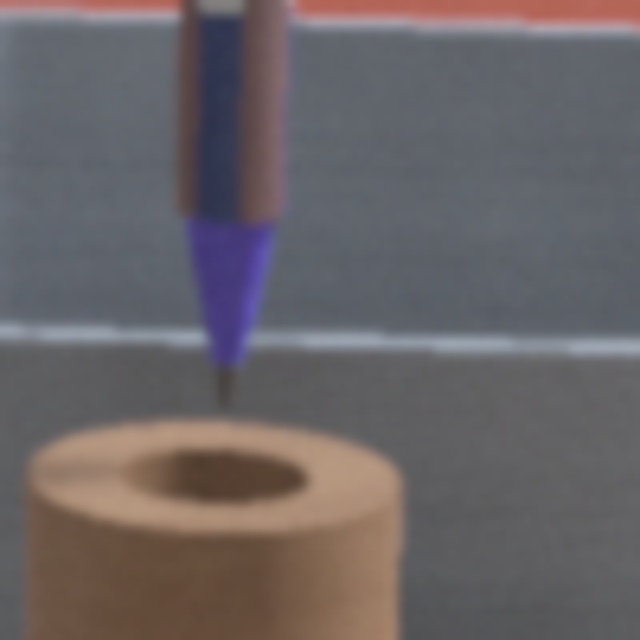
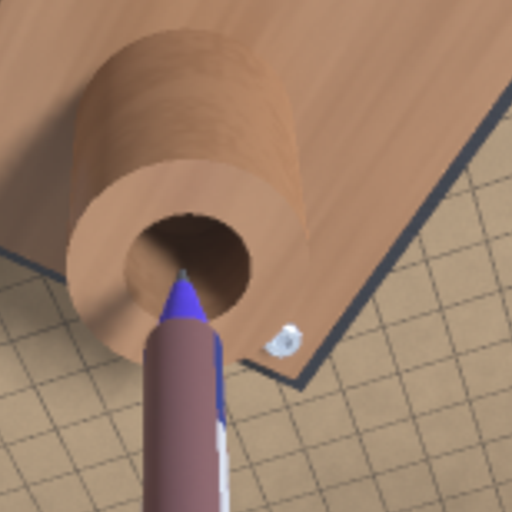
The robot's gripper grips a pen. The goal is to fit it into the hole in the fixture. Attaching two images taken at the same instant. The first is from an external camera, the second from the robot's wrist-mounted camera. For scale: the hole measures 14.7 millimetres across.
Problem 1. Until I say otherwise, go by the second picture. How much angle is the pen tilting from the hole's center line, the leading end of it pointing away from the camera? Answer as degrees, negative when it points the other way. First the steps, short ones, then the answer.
If it were straight, the pen would be seen about 32° from end-on
It's seen about 32° from end-on
Its back end leans 32 - 32 = 0°
Final answer: 0
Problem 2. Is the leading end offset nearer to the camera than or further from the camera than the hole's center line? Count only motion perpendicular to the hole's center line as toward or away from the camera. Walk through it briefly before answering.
The second picture: leading end at [181, 272], hole at [187, 270]
The first picture: leading end at [225, 408], hole at [214, 476]
Let g be the gap along the axis, d the offset away from the second picture's camera, and s the offset to the right in the second picture
s ≈ -0.7 mm
In the second picture it looks 0.2 mm out along the axis: 0.52 g + 0.85 d = 0.2
In the first picture it looks 5.1 mm out along the axis: 0.96 g - 0.25 d - 0.14 s = 5.1
Solving: g = 4.5 mm, d = -2.5 mm
Final answer: Nearer
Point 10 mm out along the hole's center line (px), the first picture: [217, 347]
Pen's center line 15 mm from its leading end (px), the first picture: [230, 213]
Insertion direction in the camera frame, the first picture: [-0.06, 0.92, 0.38]
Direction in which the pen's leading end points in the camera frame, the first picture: [-0.05, 0.93, 0.38]
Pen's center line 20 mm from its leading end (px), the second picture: [183, 375]
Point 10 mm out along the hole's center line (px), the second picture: [188, 318]
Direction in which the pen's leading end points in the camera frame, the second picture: [0.03, -0.70, 0.71]
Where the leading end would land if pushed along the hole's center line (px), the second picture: [181, 250]
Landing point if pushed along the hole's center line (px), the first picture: [223, 466]
